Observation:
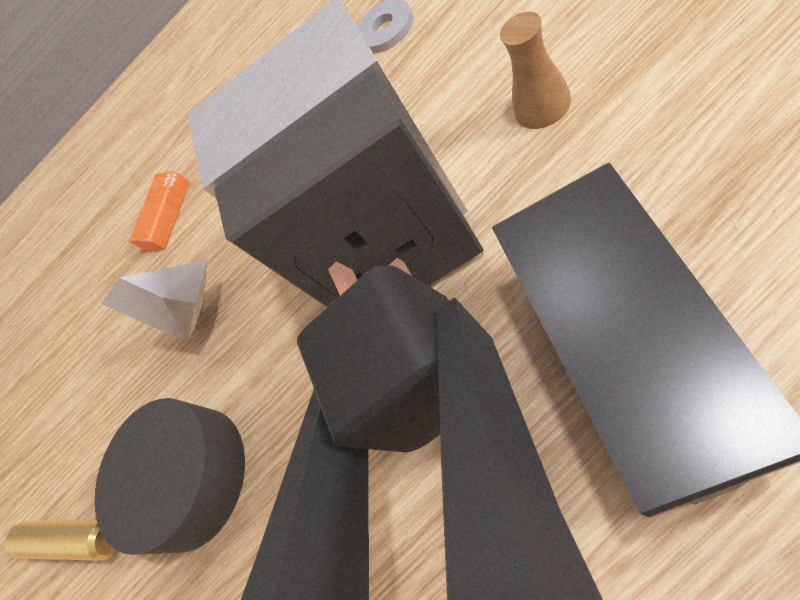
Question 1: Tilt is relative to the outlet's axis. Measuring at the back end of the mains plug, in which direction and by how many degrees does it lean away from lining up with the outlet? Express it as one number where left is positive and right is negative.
-4°

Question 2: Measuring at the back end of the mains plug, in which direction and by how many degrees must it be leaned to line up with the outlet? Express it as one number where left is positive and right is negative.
+4°

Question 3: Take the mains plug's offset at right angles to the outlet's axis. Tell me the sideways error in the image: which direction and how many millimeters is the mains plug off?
Left, 7.1 mm

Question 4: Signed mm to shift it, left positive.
-7.1 mm

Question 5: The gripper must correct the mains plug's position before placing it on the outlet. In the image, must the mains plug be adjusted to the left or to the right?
To the right

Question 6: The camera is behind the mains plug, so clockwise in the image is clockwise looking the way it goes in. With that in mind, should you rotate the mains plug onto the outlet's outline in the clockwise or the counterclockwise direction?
Rotate it in the clockwise direction.

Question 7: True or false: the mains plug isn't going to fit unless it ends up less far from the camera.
True

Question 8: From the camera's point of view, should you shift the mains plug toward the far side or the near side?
The near side
